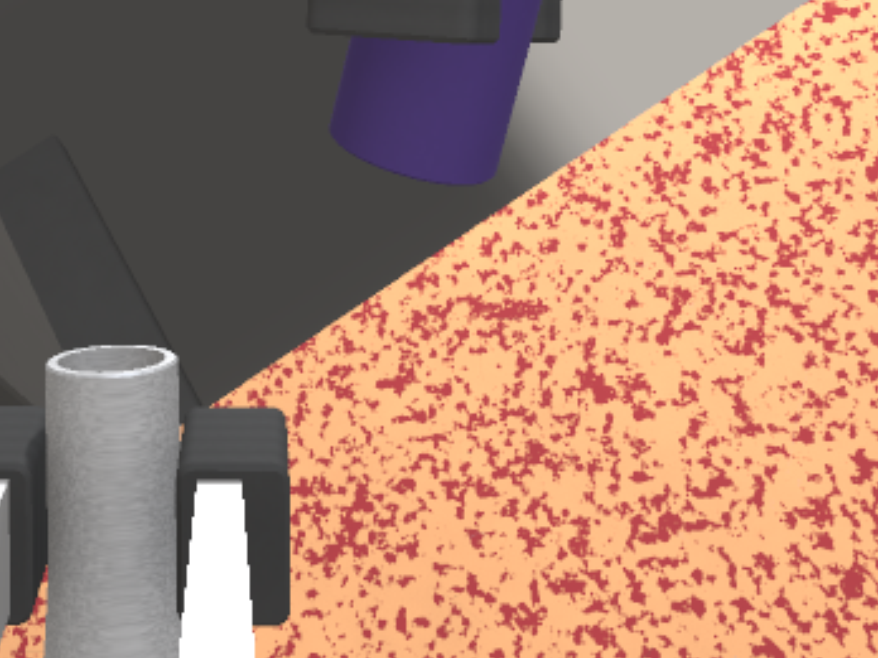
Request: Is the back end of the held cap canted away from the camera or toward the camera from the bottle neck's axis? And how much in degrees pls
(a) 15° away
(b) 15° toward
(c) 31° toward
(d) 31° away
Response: b
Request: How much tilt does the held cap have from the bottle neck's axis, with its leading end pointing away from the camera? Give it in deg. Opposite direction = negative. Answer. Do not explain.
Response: 15
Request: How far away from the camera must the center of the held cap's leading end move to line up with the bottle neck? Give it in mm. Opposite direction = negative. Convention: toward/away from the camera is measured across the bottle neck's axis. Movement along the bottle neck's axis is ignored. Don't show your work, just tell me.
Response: 4.5
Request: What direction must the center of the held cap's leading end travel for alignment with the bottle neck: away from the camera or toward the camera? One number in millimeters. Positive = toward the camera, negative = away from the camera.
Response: -4.5
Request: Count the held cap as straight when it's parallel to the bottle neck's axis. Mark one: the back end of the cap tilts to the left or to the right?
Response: right
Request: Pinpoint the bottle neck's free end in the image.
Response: x=111, y=359
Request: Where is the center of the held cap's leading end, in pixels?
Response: x=411, y=150
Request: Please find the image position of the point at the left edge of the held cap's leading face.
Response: x=328, y=132
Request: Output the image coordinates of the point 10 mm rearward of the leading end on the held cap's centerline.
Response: x=436, y=53
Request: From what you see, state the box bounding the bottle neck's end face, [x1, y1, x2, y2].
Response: [44, 344, 177, 375]
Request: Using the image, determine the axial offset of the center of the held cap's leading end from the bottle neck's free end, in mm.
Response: 19.7
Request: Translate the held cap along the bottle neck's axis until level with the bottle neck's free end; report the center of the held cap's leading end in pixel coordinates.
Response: x=421, y=361
